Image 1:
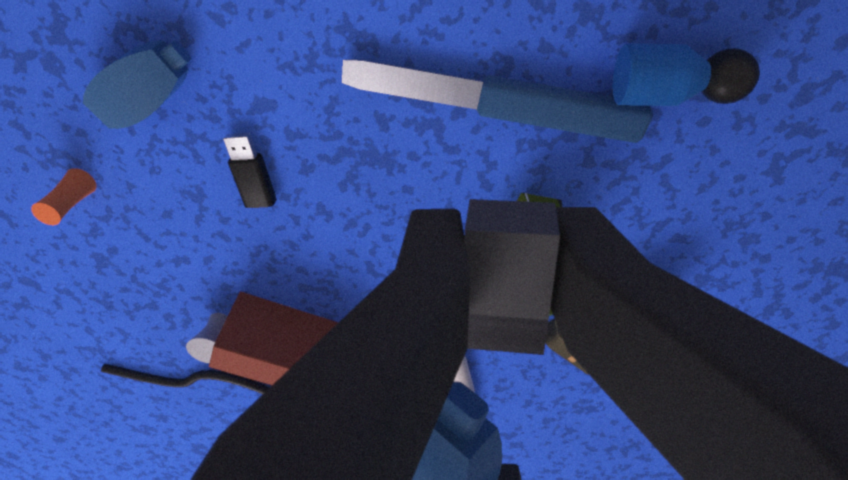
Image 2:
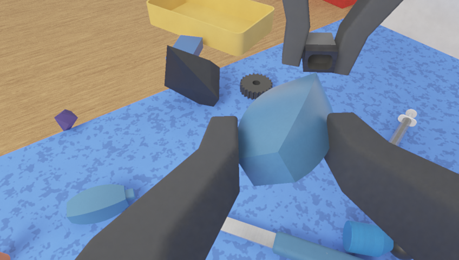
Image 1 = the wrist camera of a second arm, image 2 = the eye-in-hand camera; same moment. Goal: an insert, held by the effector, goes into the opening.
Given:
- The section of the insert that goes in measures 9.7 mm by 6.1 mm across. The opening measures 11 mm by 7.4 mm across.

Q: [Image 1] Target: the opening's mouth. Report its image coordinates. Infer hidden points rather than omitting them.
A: [503, 331]

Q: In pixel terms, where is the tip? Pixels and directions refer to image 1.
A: [466, 399]

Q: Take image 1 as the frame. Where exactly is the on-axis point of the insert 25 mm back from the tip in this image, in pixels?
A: [434, 469]

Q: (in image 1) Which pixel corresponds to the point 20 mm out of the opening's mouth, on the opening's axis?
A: [497, 407]

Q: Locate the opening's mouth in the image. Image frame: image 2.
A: [319, 62]

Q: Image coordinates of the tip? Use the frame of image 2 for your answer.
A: [308, 82]

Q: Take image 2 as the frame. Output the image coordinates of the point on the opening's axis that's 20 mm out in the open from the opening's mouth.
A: [324, 83]

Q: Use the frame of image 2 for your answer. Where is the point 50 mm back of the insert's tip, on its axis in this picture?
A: [269, 162]

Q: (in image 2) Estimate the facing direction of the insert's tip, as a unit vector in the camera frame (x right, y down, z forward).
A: [0.42, -0.58, 0.70]

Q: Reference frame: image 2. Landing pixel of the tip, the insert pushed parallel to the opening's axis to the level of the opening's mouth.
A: [305, 62]

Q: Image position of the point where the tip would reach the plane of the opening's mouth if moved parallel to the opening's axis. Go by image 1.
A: [468, 327]

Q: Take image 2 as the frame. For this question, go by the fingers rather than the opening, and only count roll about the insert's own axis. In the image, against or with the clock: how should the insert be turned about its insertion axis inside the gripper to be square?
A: with the clock

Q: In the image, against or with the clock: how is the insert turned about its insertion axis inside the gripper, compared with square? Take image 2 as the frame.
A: against the clock

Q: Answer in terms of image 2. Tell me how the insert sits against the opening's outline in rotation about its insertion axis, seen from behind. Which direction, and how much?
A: Counterclockwise, 31 degrees

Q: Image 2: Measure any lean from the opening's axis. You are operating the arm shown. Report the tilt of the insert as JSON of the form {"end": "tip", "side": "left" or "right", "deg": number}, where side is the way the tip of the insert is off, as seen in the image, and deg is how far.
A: {"end": "tip", "side": "right", "deg": 15}

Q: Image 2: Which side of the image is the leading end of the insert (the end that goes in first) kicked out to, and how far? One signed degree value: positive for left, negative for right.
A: -15°

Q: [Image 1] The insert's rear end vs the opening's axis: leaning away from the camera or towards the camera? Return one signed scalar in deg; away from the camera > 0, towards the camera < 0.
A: +1
